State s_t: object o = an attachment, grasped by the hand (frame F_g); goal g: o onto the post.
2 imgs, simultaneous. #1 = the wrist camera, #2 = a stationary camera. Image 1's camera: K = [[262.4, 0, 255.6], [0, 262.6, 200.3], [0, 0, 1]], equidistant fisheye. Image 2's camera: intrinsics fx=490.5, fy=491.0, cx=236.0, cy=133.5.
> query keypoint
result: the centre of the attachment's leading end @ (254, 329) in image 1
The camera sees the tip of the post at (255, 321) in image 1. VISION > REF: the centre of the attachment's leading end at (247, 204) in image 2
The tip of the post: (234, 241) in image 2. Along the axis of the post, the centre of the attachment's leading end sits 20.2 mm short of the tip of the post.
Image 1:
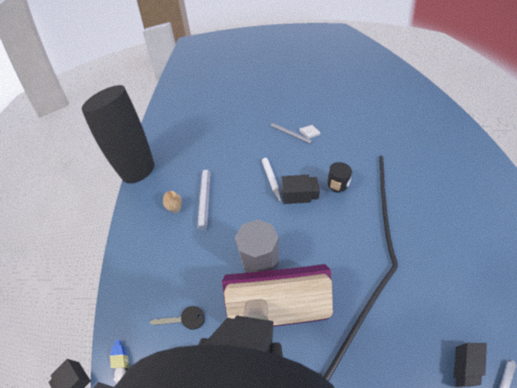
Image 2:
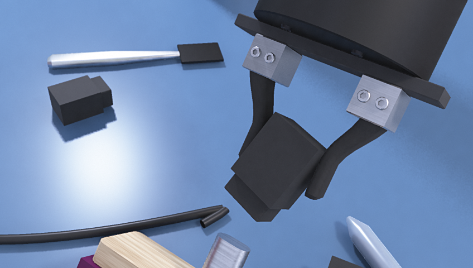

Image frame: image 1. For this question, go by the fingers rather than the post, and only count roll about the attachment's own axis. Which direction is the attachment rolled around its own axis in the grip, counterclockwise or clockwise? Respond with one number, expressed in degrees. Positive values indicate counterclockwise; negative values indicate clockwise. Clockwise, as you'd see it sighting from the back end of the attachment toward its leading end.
0
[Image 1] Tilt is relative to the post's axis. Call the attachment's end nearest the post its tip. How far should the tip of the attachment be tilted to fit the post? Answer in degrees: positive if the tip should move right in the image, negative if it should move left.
-15°
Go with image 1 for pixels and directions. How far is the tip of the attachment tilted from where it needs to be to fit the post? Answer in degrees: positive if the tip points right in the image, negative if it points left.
+15°
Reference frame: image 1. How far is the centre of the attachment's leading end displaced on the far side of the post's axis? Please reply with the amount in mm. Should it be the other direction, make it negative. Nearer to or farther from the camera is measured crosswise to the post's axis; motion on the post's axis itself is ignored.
-5.0
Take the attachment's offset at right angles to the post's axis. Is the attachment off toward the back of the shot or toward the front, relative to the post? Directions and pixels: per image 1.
Toward the front
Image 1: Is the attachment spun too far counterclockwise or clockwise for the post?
Clockwise
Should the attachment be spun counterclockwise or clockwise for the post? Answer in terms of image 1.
Counterclockwise
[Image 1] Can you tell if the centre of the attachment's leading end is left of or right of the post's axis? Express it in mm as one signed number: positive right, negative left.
-0.7
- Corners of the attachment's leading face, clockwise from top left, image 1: (235, 314), (273, 320), (272, 343), (235, 336)
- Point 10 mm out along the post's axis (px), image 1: (255, 328)
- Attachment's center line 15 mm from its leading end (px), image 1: (246, 341)
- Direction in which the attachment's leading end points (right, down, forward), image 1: [0.27, -0.02, 0.96]
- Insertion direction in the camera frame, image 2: [-0.41, 0.91, 0.10]
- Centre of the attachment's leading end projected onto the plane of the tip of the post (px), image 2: (229, 243)
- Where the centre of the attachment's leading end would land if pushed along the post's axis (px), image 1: (254, 315)
